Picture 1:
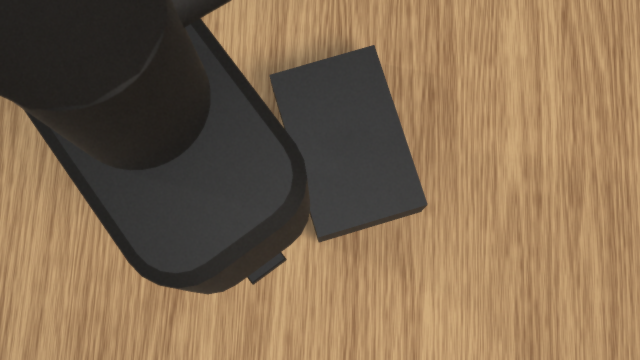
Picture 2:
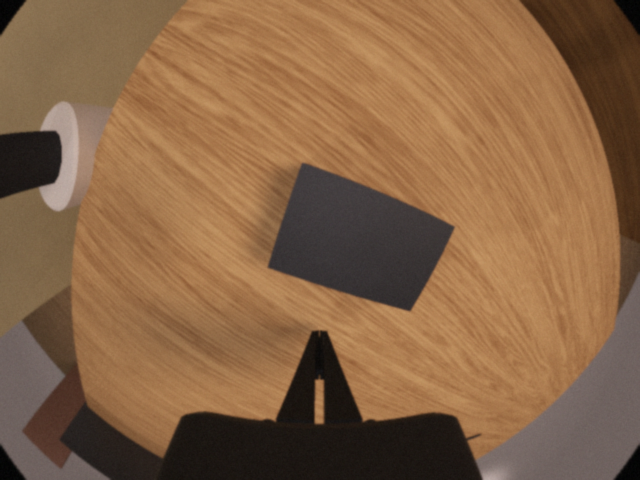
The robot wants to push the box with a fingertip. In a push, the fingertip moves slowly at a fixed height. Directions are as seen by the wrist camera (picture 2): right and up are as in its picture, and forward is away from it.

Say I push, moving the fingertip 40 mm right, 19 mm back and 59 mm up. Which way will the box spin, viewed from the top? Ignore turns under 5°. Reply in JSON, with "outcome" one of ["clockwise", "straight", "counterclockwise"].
{"outcome": "counterclockwise"}
